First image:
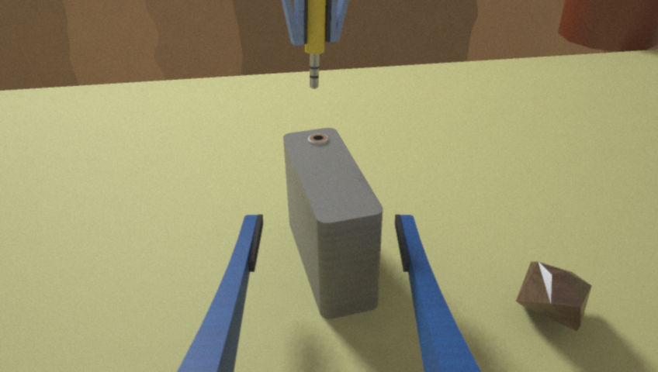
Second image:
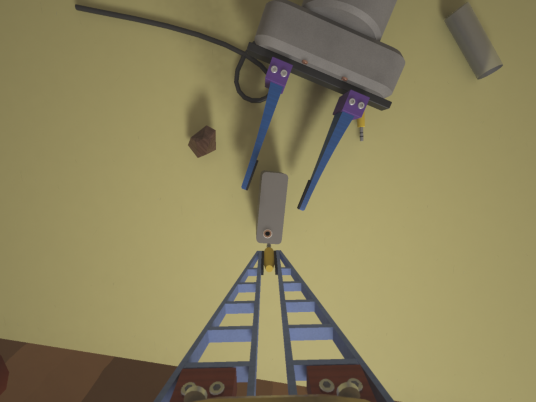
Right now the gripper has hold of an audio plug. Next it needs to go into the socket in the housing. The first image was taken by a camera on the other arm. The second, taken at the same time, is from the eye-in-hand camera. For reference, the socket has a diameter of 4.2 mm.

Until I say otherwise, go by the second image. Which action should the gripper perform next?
Tilt the audio plug's tail end 3.6° to the right, pivoting on its tip. Shift the audio plug 0.9 mm to the right and 3.5 mm nearer to the camera. Then slide it straight in.
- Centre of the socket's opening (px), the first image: (318, 137)
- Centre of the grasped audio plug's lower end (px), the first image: (314, 87)
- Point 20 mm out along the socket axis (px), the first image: (316, 90)
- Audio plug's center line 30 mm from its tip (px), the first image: (315, 5)
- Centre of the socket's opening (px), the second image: (267, 233)
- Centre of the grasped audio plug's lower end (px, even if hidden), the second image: (268, 245)
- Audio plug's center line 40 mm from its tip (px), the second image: (269, 267)
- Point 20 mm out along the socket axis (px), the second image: (269, 240)
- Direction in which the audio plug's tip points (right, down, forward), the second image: [-0.01, -0.17, 0.98]
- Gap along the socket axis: 19.5 mm
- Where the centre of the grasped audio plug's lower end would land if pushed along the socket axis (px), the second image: (267, 237)
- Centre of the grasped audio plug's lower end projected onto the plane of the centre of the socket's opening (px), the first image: (315, 133)

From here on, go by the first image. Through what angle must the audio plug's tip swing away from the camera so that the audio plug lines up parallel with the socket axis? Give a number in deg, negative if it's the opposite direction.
2.9

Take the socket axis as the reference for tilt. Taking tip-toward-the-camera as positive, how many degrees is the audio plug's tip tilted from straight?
2.9 degrees

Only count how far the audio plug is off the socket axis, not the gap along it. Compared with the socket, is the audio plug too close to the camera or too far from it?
Too far
